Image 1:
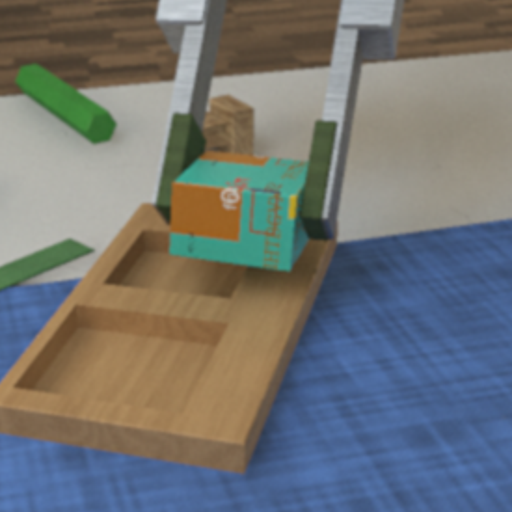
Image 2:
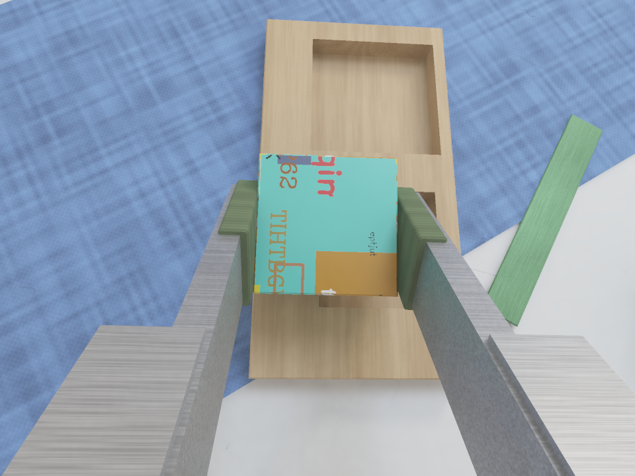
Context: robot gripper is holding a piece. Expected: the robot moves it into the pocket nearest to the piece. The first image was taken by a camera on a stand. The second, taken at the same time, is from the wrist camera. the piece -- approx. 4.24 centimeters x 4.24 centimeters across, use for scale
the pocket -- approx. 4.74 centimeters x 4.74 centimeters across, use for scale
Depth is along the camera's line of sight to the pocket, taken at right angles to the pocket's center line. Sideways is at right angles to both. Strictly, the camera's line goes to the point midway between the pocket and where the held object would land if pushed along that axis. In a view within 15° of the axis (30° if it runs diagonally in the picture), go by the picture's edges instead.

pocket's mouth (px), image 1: [184, 261]
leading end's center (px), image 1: [243, 243]
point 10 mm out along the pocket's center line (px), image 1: [183, 237]
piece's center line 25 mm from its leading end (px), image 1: [248, 175]
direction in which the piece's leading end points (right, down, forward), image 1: [-0.01, 0.89, 0.45]
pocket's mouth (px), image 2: [379, 247]
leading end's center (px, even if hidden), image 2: [323, 236]
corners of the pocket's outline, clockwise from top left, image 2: [319, 188], [434, 192], [442, 308], [318, 307]
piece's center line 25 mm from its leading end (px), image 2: [326, 224]
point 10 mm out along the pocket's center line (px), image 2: [385, 240]
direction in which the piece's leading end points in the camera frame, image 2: [-0.02, 0.14, 0.99]
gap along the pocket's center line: 10.4 mm
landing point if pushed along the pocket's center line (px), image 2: [321, 243]
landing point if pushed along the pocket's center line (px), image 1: [243, 269]
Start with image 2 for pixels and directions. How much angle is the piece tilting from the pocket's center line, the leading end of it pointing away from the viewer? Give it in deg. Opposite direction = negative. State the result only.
6
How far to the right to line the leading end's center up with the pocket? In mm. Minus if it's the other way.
20.1
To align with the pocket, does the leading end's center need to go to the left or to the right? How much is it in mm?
right, 20.1 mm
